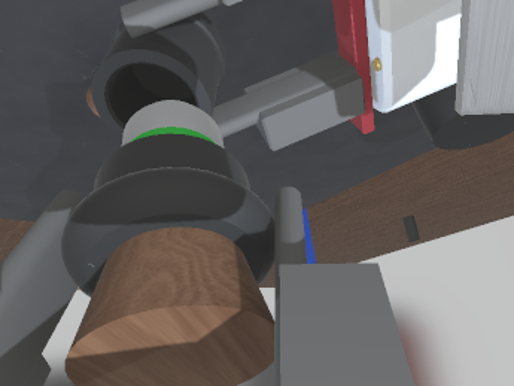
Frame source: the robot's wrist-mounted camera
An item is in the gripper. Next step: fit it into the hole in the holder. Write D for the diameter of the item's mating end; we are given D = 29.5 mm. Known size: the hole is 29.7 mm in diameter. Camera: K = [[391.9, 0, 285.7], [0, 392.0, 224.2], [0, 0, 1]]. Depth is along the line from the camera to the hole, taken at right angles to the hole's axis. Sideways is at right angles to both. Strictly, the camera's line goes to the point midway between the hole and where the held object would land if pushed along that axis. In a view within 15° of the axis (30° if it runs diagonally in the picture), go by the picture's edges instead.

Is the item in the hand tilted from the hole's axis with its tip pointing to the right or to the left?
left

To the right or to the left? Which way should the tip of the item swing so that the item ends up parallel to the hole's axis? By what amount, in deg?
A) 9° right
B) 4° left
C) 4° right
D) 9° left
A

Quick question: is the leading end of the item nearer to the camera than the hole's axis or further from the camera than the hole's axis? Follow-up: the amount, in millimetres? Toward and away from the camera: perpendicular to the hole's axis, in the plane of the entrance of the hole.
nearer, 5 mm

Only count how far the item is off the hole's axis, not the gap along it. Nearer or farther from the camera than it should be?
nearer

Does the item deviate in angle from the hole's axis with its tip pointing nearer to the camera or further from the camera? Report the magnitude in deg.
further, 5°

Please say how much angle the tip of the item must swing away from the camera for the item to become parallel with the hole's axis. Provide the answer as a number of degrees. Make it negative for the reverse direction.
-5
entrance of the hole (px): [153, 106]
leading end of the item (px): [174, 133]
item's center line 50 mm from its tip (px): [178, 255]
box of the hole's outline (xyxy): [108, 65, 197, 142]
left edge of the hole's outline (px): [108, 88]
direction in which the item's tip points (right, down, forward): [-0.21, -0.72, 0.66]
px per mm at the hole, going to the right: 3.1
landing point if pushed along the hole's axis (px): [182, 105]
